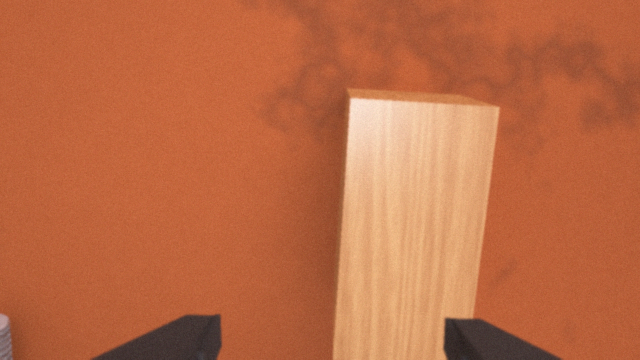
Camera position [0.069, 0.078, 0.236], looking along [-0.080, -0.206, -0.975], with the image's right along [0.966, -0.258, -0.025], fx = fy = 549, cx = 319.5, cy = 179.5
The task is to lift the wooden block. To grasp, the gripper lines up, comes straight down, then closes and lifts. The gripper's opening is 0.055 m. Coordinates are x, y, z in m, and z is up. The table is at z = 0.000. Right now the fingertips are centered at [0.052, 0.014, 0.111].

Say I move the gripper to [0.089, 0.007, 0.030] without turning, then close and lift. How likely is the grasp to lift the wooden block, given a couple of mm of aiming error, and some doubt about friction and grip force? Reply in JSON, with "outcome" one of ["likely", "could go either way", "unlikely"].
{"outcome": "unlikely"}
